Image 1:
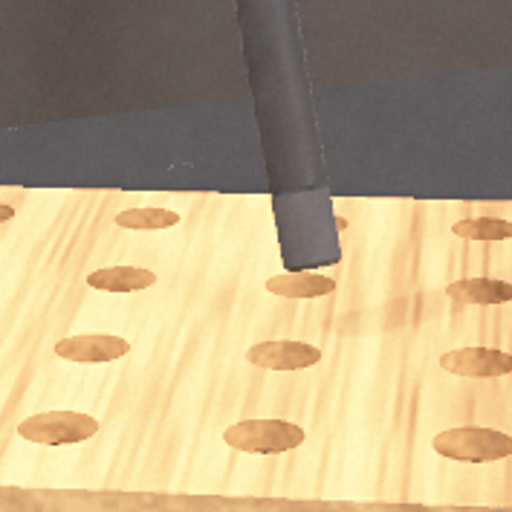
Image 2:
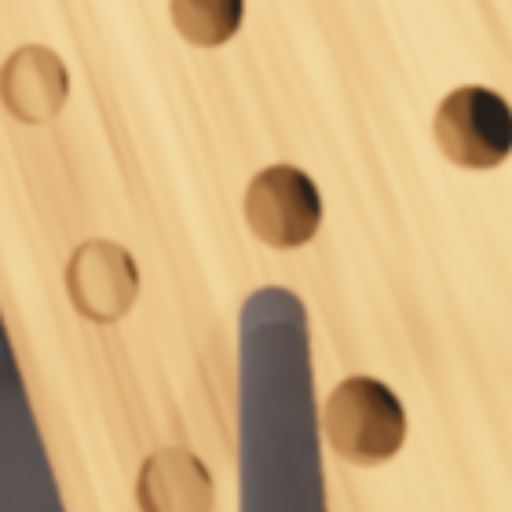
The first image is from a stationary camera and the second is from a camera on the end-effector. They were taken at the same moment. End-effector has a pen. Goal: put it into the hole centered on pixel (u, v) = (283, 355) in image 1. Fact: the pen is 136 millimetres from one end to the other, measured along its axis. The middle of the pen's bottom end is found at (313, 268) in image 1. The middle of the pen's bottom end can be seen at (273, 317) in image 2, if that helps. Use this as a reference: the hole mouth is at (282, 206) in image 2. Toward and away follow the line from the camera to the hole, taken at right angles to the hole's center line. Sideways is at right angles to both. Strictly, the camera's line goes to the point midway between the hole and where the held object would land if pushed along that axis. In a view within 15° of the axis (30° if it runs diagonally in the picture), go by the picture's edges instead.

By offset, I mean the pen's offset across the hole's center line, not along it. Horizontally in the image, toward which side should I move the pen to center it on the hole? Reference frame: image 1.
The left.

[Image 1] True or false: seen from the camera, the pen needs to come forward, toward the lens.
True

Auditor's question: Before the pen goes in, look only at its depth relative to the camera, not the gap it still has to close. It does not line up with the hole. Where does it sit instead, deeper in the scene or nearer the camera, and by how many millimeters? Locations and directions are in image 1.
Deeper in the scene, 13 mm

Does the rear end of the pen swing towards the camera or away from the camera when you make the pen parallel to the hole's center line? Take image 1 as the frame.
Towards

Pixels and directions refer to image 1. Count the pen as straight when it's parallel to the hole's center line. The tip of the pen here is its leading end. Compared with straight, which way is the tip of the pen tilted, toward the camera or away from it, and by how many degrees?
Toward the camera, 19°
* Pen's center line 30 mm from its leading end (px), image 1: (280, 87)
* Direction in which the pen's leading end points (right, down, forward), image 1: [0.19, 0.98, 0.11]
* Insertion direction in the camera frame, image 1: [0.01, 0.90, 0.43]
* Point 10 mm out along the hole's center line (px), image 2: (262, 215)
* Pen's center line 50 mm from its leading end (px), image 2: (282, 495)
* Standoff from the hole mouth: 10 mm
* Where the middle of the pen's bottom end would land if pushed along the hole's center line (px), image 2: (293, 303)
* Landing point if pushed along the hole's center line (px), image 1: (313, 325)

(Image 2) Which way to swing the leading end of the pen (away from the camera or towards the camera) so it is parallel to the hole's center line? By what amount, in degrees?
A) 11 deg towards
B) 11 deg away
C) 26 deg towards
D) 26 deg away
A

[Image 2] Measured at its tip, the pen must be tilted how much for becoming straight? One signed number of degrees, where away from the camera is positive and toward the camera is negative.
-11°
